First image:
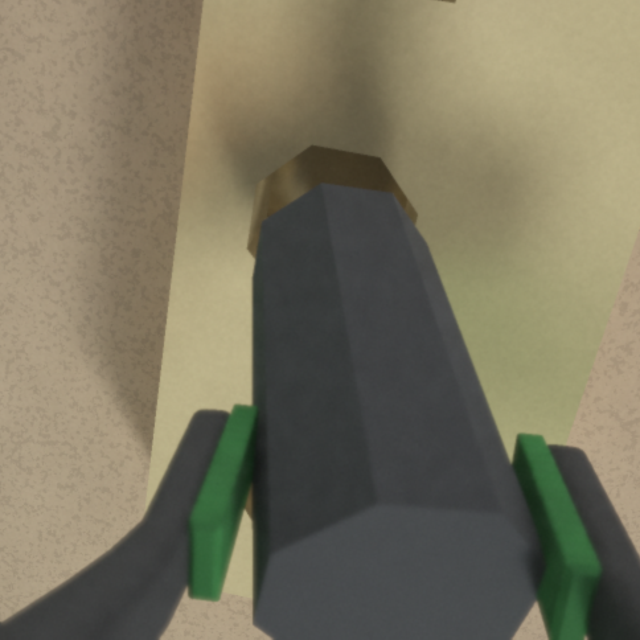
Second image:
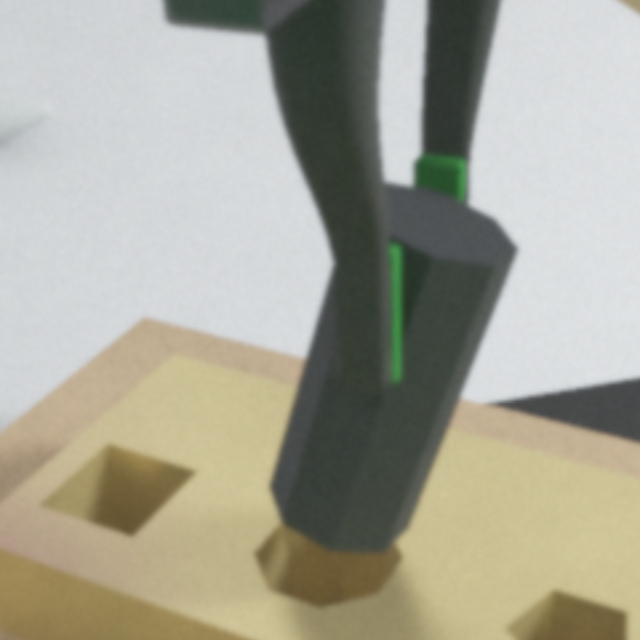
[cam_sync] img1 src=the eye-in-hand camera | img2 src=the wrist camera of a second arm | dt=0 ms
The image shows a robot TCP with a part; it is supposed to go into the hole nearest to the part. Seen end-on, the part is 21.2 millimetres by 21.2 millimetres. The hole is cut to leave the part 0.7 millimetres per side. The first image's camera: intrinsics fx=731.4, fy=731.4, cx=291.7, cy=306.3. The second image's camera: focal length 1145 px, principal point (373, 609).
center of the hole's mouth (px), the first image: (330, 231)
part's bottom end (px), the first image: (338, 262)
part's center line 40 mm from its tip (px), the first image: (384, 516)
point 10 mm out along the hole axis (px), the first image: (326, 250)
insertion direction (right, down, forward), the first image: [0.10, -0.33, 0.94]
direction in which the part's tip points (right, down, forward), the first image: [-0.05, -0.58, 0.81]
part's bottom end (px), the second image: (339, 508)
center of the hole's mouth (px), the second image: (328, 555)
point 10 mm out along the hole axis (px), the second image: (324, 507)
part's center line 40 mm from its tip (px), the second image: (418, 275)
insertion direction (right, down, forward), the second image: [0.03, 0.72, 0.70]
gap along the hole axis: 9.0 mm
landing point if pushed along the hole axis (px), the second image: (341, 551)
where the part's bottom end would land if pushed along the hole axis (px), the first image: (341, 244)

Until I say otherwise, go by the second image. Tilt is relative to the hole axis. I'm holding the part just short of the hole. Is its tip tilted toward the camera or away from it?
Toward the camera.

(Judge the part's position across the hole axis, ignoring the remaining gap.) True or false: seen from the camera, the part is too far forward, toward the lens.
False

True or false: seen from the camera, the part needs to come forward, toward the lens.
True

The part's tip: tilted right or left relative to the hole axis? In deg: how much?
left, 18 degrees

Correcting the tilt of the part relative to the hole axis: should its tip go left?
no
